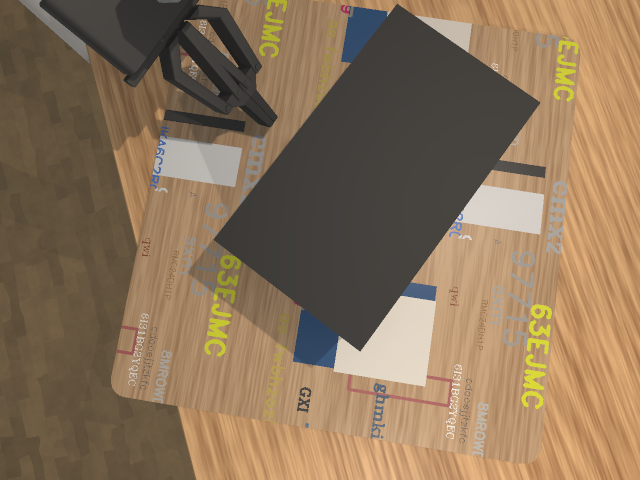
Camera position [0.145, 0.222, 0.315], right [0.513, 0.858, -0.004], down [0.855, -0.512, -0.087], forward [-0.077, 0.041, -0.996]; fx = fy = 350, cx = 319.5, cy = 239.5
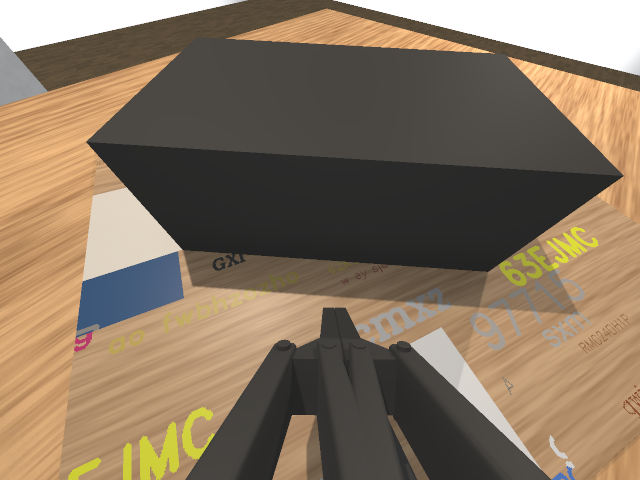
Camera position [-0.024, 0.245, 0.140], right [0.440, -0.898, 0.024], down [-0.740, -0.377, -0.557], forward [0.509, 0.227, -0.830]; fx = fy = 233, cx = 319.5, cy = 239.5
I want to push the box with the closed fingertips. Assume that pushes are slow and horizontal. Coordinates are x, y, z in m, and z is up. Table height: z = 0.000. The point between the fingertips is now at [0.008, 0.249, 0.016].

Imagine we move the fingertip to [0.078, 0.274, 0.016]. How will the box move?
It slides along with almost no turn.

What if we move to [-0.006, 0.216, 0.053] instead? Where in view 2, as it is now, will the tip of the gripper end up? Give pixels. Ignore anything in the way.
[419, 384]

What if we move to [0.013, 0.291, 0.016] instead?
[269, 283]
